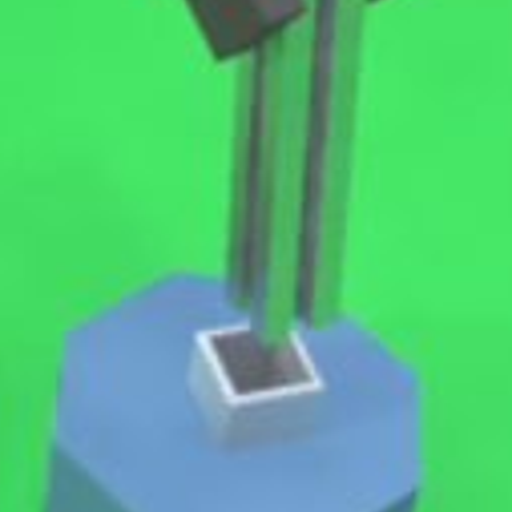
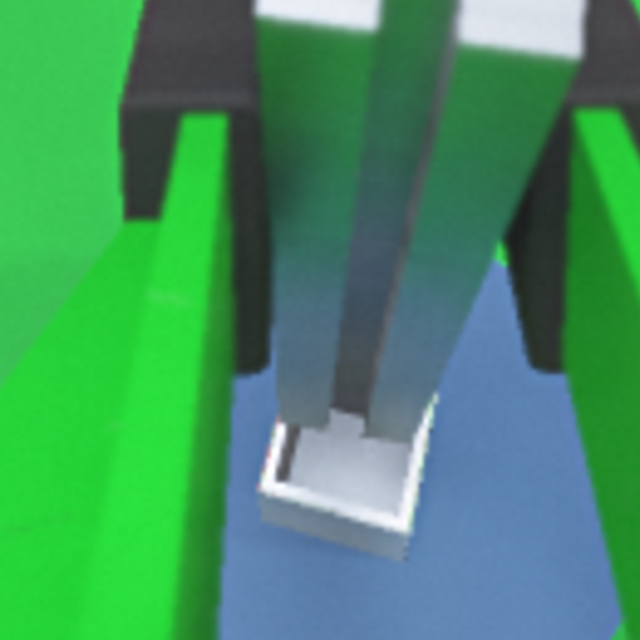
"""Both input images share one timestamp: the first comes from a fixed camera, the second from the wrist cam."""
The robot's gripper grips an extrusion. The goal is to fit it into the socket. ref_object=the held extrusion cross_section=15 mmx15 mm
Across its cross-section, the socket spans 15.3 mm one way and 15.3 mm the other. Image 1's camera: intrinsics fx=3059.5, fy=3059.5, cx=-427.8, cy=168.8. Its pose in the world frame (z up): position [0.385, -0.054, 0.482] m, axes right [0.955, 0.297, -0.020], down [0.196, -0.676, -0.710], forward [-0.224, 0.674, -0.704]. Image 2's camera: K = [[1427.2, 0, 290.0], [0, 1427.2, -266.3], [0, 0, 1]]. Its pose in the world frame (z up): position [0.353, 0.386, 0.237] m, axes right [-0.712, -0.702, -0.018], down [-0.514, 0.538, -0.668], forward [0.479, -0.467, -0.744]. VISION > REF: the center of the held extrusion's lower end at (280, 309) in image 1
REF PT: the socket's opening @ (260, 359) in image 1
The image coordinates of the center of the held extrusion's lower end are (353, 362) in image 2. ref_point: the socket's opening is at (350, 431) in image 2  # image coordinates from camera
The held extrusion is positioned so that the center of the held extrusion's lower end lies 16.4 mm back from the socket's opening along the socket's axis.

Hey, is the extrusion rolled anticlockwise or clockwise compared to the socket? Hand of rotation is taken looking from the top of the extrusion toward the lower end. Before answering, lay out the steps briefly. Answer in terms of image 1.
Across its lower end, its midline runs from (244, 320) to (317, 297)
Matched to the socket, that would run from (241, 317) to (319, 300)
So it's rolled about 7° anticlockwise
=> Anticlockwise
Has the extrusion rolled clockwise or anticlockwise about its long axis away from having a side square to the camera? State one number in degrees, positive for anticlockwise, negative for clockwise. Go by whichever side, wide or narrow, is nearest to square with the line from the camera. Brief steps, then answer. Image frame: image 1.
Across its lower end, its midline runs from (244, 320) to (317, 297)
Square to the camera, that would run from (239, 306) to (323, 312)
So it's rolled about 31° anticlockwise
=> 31
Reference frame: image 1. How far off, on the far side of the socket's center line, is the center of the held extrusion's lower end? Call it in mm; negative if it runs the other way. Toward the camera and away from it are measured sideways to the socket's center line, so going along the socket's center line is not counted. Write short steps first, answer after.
Image 1: lower end at (280, 309), socket at (260, 359)
Image 2: lower end at (353, 362), socket at (350, 431)
Let g be the gap along the axis, d the offset away from image 1's camera, and s the offset to the right in image 1
s ≈ 1.8 mm
In image 1 it looks 9.7 mm out along the axis: 0.68 g + 0.73 d = 9.7
In image 2 it looks 7.0 mm out along the axis: 0.27 g - 0.73 d + 0.63 s = 7.0
Solving: g = 16.4 mm, d = -2.0 mm
=> -2.0
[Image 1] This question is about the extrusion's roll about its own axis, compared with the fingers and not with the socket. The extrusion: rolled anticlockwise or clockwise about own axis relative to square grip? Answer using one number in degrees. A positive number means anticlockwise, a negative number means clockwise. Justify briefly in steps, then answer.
Across its lower end, its midline runs from (244, 320) to (317, 297)
Square in the fingers, that would run from (247, 324) to (314, 294)
So it's rolled about 8° clockwise
=> -8
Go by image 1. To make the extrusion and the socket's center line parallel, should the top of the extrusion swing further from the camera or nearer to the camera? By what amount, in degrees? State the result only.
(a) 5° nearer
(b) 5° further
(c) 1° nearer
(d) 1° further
a
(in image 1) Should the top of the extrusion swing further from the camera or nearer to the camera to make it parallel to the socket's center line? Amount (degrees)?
5° nearer
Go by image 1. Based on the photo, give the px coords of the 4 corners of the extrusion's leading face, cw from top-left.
(224, 295), (297, 273), (338, 322), (264, 345)
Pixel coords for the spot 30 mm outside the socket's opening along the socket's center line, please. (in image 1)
(283, 248)
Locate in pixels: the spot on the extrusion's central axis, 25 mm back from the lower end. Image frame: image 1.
(288, 203)
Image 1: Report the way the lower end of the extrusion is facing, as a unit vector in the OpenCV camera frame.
[0.09, 0.78, 0.62]
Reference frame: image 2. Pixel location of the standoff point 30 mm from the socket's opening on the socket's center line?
(354, 344)
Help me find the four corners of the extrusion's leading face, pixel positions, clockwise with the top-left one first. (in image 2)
(297, 284), (424, 304), (412, 445), (278, 423)
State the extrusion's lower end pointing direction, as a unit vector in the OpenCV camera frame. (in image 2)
[0.00, 0.57, 0.82]
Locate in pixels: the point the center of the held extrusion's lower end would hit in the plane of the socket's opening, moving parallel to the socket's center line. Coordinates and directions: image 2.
(351, 408)
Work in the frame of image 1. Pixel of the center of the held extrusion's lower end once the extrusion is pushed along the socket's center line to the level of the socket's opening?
(268, 368)
